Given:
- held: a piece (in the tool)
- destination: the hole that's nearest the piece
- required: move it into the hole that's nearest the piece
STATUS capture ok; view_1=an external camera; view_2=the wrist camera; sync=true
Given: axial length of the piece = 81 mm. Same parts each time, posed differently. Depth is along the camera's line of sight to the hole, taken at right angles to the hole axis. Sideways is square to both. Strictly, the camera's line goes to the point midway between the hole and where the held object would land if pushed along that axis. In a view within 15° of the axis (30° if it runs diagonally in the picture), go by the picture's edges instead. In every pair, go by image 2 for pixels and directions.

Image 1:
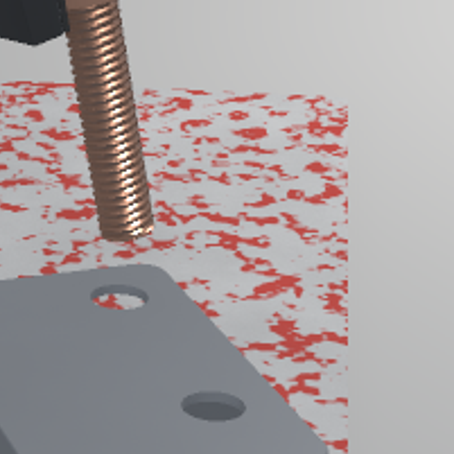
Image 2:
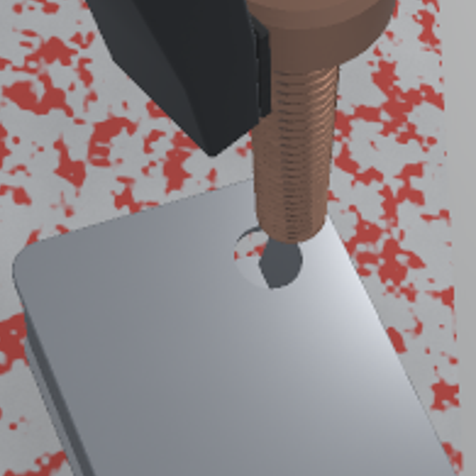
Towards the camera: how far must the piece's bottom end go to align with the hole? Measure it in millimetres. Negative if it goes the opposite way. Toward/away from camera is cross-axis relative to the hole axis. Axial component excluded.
1.6

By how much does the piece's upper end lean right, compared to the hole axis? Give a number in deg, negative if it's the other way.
-11

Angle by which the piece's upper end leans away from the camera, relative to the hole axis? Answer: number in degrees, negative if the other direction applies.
-5

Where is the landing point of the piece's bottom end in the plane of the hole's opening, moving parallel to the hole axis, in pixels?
(273, 252)

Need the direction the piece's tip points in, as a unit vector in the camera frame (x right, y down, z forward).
[-0.04, 0.30, 0.95]

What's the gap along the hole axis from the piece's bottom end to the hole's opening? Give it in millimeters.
19.8 mm

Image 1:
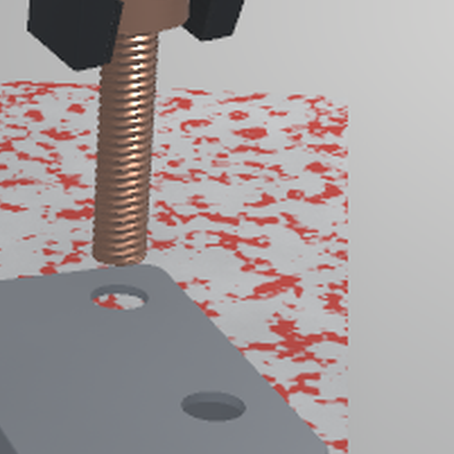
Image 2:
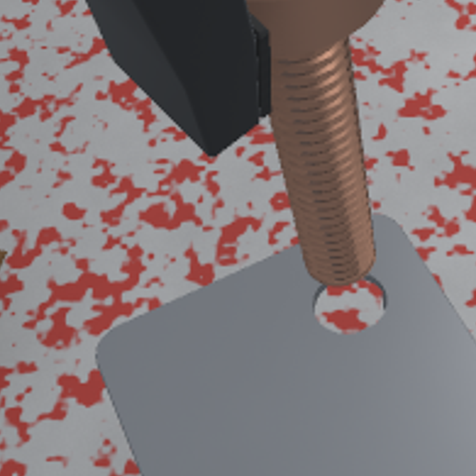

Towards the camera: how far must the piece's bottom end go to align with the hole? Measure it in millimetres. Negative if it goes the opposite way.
4.5

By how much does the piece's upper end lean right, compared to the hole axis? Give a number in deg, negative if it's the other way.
0

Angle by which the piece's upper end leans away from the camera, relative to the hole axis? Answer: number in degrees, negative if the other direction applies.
0

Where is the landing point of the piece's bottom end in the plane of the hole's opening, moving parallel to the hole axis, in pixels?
(345, 285)

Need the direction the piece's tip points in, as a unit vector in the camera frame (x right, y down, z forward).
[0.12, 0.46, 0.88]

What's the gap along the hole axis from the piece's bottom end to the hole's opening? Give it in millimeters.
10.7 mm

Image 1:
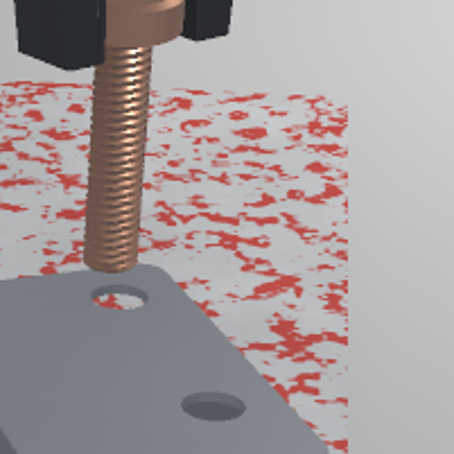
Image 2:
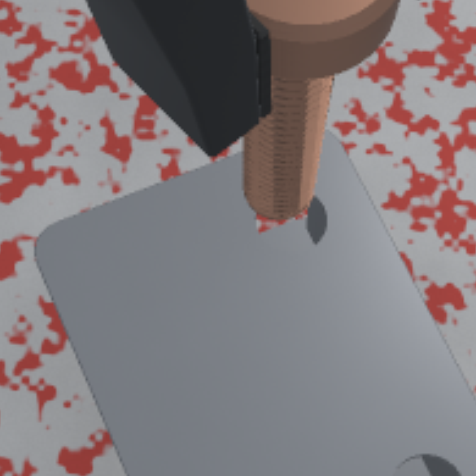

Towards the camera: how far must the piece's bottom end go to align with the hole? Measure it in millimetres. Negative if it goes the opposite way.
2.5

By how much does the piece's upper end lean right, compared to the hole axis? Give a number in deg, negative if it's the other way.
1

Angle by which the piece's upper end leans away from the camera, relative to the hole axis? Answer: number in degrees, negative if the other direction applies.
-3

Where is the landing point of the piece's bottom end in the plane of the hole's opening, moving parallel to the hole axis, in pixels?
(277, 208)

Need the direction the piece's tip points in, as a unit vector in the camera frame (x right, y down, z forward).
[-0.09, 0.21, 0.97]

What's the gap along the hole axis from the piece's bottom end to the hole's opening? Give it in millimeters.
9.6 mm

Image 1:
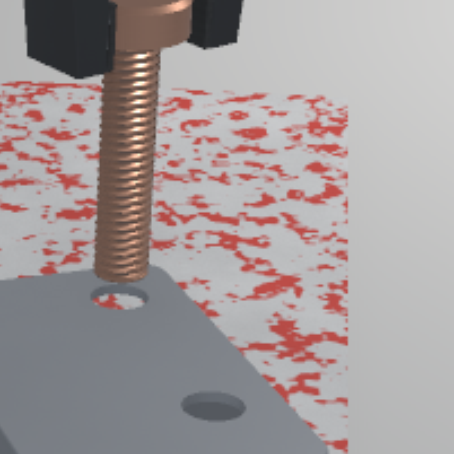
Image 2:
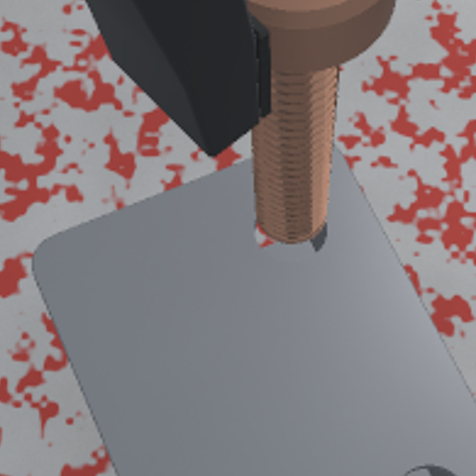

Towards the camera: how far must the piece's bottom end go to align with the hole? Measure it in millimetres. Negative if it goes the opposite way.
0.0

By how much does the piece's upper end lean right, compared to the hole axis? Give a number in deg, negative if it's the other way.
0

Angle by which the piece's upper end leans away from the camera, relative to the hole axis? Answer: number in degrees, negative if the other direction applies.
0

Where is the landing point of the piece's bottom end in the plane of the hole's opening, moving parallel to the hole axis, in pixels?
(290, 229)

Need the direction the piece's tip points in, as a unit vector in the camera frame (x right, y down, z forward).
[-0.04, 0.30, 0.95]

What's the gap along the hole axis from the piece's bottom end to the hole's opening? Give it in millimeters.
7.6 mm

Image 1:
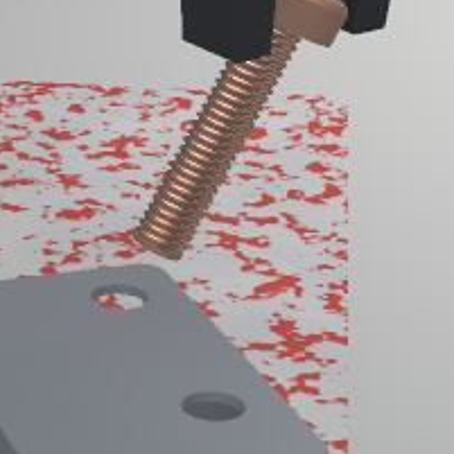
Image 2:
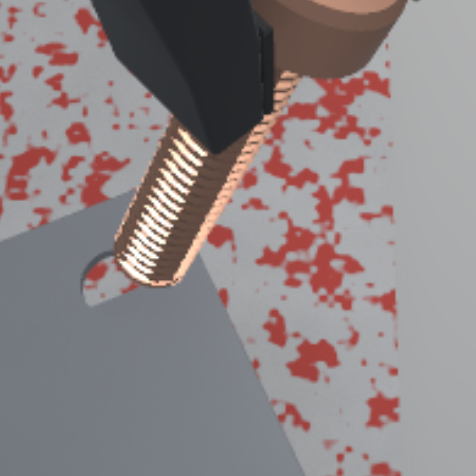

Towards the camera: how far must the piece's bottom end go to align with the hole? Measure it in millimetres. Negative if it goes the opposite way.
-5.4

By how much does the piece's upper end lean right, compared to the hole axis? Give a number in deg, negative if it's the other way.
26

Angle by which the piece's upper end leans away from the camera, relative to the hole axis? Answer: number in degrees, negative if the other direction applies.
0

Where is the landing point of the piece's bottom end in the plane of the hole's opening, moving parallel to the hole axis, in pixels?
(160, 290)

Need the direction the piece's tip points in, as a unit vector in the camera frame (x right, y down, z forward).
[-0.44, 0.43, 0.78]

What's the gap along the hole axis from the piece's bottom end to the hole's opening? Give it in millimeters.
16.7 mm
